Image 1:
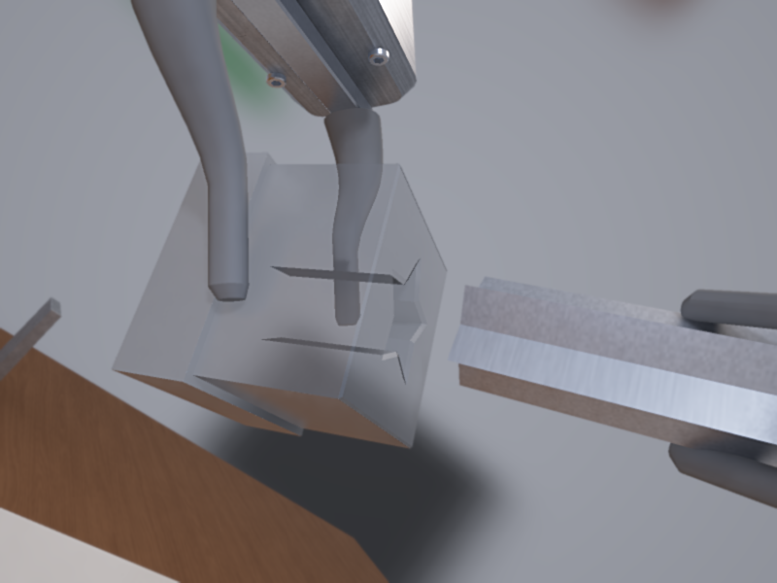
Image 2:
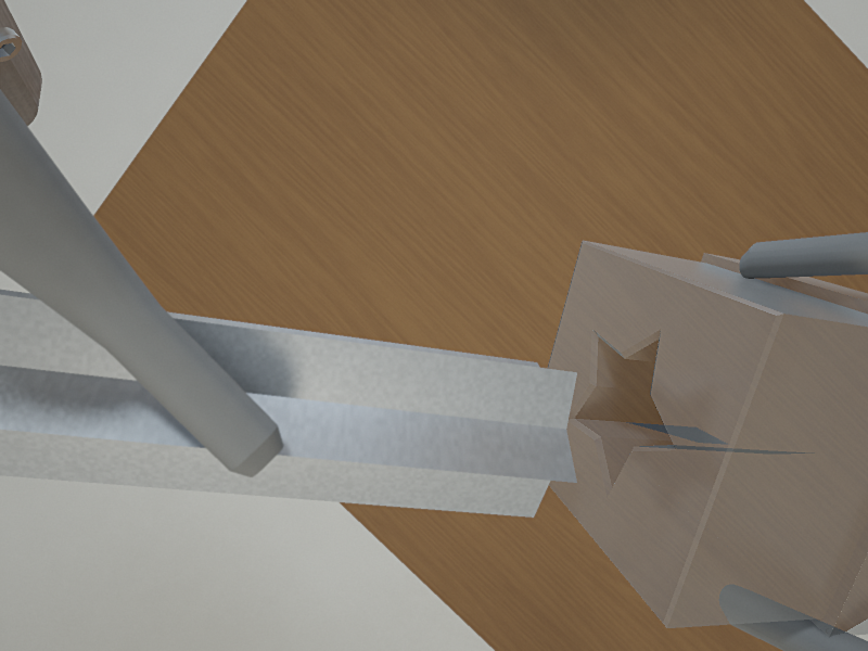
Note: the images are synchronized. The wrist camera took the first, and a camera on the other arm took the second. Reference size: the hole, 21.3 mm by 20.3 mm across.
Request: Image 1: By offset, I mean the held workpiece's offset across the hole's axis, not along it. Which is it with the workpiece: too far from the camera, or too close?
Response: Too far from the camera, 5 mm.
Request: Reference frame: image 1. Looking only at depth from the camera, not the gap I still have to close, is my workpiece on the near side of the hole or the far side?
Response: It's on the far side.
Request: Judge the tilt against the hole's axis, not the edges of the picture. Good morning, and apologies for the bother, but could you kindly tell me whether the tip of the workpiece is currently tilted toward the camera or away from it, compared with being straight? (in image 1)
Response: Away
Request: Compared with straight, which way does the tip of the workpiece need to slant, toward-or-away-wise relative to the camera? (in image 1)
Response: Toward the camera
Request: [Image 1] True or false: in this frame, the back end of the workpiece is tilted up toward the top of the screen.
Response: False
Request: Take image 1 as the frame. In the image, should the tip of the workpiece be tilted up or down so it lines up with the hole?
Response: down
